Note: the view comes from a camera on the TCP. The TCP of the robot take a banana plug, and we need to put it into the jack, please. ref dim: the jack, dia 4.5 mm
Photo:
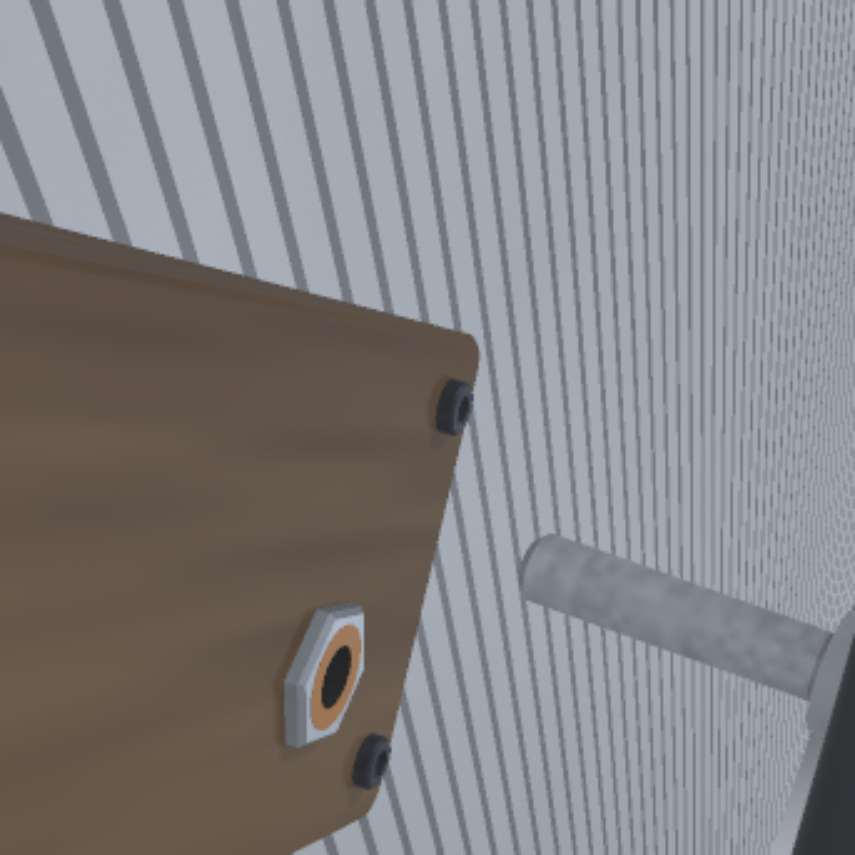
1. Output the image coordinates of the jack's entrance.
(335, 677)

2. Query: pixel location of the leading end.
(530, 563)

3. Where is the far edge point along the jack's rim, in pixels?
(347, 678)

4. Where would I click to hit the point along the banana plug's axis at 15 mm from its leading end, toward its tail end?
(780, 652)

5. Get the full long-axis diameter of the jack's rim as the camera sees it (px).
67 px

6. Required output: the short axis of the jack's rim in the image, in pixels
23 px

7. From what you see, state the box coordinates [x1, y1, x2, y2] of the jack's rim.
[320, 645, 350, 709]

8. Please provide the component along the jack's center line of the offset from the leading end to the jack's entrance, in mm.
17.1 mm

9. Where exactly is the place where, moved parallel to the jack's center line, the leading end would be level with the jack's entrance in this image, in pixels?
(232, 486)

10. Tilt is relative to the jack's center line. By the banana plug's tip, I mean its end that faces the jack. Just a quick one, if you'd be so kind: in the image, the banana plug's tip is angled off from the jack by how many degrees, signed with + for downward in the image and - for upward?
-5.1°

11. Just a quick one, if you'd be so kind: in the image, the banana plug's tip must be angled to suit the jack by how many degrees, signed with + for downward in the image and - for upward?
+5.1°

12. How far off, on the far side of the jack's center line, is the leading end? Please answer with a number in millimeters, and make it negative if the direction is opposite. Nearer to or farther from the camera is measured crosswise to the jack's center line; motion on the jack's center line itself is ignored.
-24.3

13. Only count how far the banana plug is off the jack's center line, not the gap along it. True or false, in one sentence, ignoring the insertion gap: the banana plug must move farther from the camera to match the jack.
True, it must move farther from the camera.

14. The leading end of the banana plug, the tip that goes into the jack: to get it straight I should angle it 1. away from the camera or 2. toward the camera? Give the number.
2
